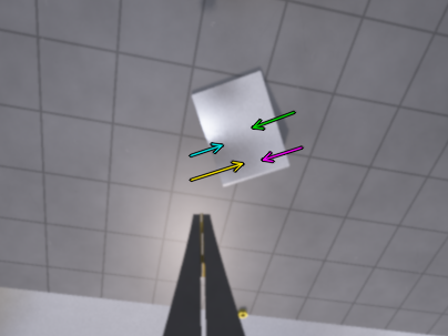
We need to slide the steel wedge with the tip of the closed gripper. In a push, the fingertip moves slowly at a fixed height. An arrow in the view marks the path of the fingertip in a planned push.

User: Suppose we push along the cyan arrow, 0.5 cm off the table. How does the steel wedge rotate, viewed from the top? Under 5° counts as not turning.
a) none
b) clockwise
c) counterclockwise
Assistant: a
